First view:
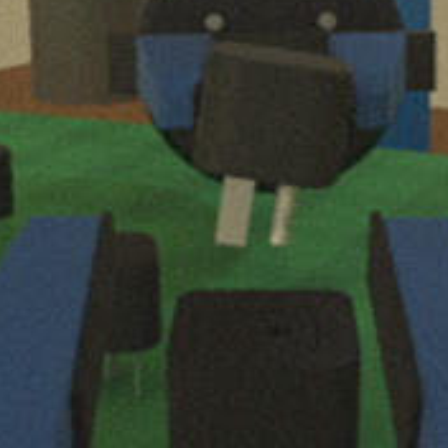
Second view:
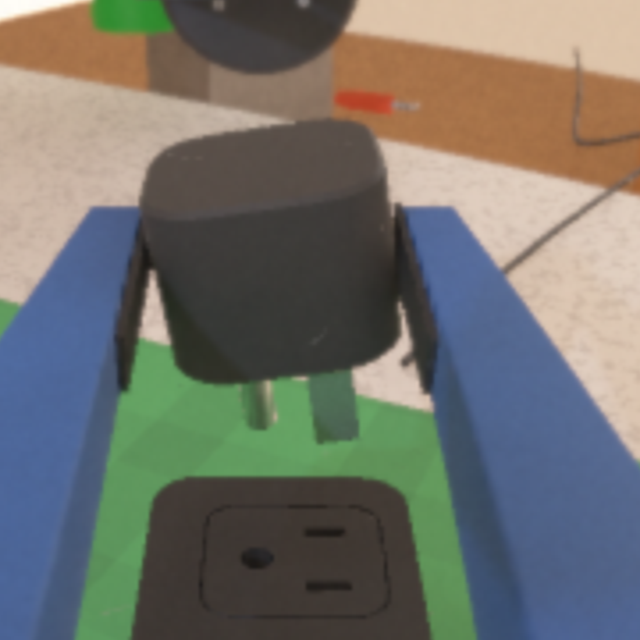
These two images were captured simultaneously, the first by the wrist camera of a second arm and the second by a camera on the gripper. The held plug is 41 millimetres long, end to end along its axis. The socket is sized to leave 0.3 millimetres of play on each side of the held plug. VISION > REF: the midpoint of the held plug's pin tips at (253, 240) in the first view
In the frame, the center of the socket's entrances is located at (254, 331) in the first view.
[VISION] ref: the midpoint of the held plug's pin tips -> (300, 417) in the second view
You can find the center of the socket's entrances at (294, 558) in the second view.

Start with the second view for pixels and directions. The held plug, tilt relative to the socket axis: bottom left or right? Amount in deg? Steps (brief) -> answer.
Bottom at (300, 417)
30 mm back along its center line: (272, 238)
If it were straight, that would be at (307, 232)
The difference has a component of 34.4 px left
At about 7.51 px/mm, that's 34.4 / 7.51 = 4.6 mm
Its top leans asin(4.6 / 30) = 9° that way, so its bottom points right
Final answer: 9° right
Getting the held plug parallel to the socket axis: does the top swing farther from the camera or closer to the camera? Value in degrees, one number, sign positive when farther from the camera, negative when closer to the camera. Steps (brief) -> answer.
If it were straight, the held plug would be seen about 55° from end-on
It's seen about 53° from end-on
Its top leans 55 - 53 = 2° closer to the camera, so its bottom points farther from the camera
Final answer: +2
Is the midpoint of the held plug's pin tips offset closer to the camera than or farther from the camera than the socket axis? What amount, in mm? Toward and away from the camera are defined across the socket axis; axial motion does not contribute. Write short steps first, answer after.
The second view: bottom at (300, 417), socket at (294, 558)
The first view: bottom at (253, 240), socket at (254, 331)
Let g be the gap along the axis, d the offset away from the second view's camera, and s the offset to the right in the second view
s ≈ -0.2 mm
In the second view it looks 20.8 mm out along the axis: 0.73 g + 0.68 d = 20.8
In the first view it looks 19.9 mm out along the axis: 0.93 g - 0.37 d + 0.03 s = 19.9
Solving: g = 23.5 mm, d = 5.3 mm
Final answer: 5.3 mm farther
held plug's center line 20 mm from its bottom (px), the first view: (267, 152)
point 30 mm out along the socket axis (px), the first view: (254, 205)
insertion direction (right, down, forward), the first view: [0.04, 0.96, 0.29]
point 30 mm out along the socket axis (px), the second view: (302, 401)
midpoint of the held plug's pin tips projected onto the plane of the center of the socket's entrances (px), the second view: (294, 535)
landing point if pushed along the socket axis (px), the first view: (253, 340)
